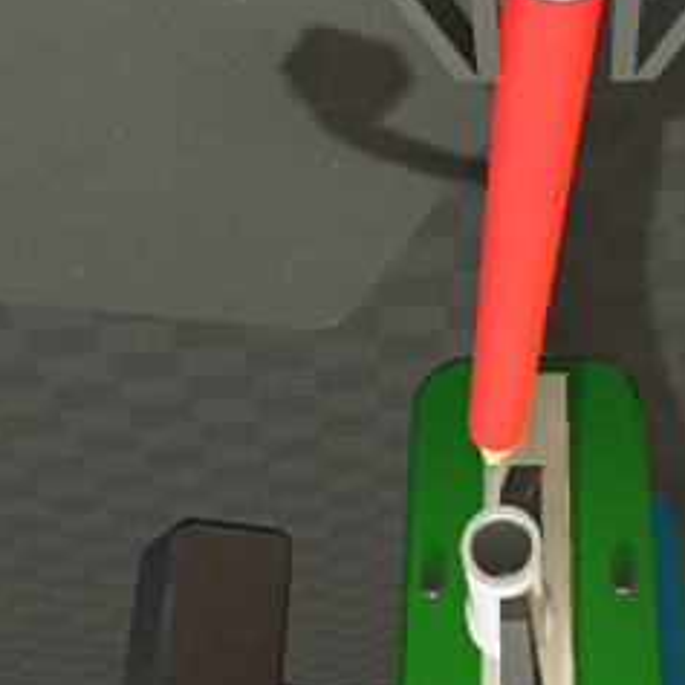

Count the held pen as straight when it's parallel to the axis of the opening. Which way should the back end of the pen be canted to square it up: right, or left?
It should be canted left.
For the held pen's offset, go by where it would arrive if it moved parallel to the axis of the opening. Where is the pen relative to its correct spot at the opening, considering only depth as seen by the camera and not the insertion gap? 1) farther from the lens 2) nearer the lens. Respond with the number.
1
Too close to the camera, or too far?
Too far.
